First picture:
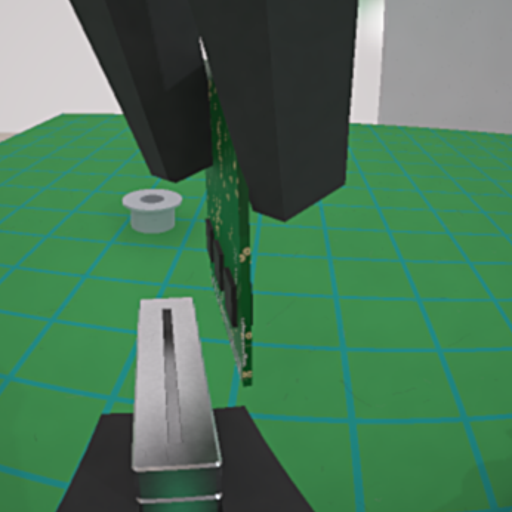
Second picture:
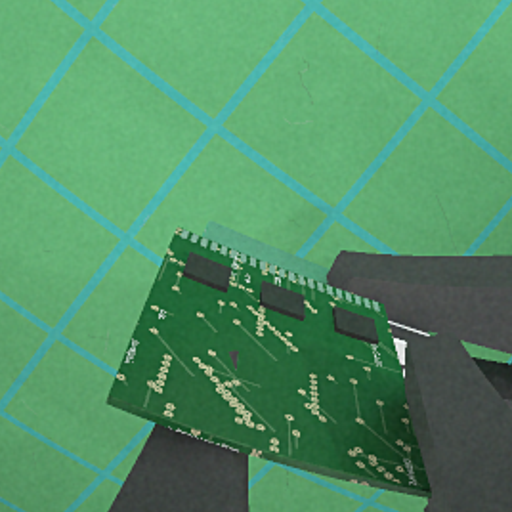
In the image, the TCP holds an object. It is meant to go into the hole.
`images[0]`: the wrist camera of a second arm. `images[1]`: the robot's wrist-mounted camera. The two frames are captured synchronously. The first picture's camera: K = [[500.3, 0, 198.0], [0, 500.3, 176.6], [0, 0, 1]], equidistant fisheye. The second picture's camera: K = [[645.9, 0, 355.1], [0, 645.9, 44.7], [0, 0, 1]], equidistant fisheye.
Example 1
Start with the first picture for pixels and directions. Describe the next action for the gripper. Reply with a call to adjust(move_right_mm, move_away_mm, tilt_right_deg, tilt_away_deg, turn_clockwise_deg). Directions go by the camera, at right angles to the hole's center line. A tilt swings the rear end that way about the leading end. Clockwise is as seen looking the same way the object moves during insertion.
adjust(-11.6, -12.4, 2, 1, 1)
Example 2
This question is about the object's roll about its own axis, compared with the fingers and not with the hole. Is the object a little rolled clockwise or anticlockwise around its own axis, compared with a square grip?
clockwise
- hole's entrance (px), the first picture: (169, 362)
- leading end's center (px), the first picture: (227, 324)
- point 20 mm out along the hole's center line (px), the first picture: (164, 266)
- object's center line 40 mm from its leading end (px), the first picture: (219, 132)
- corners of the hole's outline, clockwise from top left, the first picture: (161, 308), (171, 308), (182, 442), (168, 443)
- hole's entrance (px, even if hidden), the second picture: (308, 337)
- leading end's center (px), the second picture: (281, 271)
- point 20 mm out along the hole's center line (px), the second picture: (312, 393)
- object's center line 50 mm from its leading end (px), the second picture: (277, 442)
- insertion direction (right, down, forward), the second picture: [-0.10, -0.09, 0.99]
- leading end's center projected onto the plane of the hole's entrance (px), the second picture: (281, 269)
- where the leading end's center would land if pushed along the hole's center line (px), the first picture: (227, 328)
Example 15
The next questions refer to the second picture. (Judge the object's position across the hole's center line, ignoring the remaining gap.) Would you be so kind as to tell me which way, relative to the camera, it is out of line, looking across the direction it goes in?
Toward the camera
